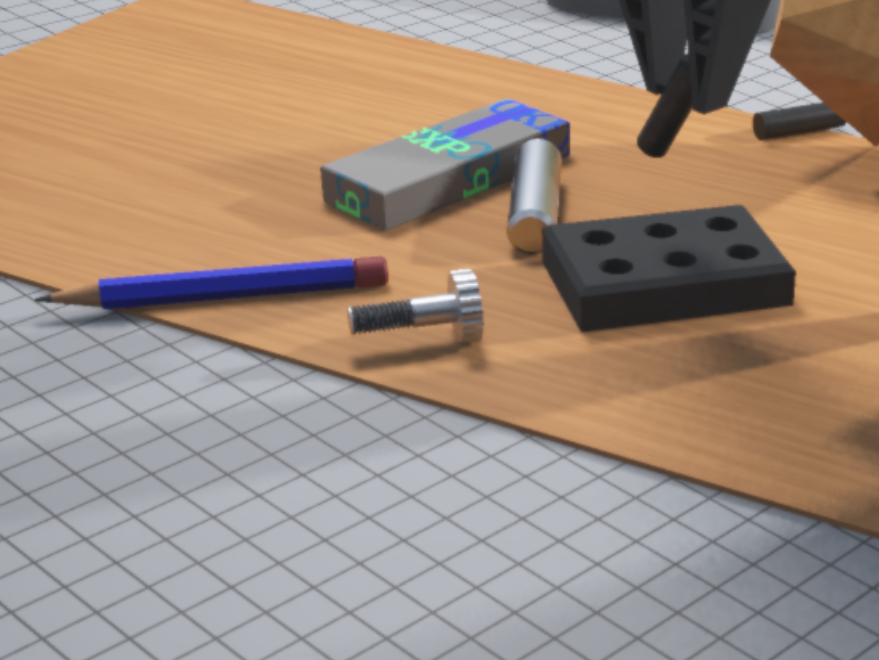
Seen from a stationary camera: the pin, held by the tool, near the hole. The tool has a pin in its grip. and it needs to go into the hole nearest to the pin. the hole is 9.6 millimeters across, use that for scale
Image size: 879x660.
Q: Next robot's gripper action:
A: Tilt the pin's upper end 21° to the left and 23° further from the camera, pivoting on its bottom. Move the pin 2.9 mm to the right and 1.0 mm nearer to the camera. Then guide it straight in.
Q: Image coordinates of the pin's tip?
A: [652, 145]
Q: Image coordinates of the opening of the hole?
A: [660, 230]
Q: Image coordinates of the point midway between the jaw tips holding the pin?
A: [686, 98]
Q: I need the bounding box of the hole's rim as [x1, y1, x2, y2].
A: [643, 223, 676, 238]
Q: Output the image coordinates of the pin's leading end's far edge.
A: [654, 134]
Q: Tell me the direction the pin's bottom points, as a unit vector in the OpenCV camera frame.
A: [-0.42, 0.51, 0.75]
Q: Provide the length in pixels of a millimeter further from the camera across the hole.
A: 1.5
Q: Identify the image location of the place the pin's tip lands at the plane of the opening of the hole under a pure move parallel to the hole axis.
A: [650, 228]
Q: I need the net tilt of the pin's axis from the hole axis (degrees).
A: 31°
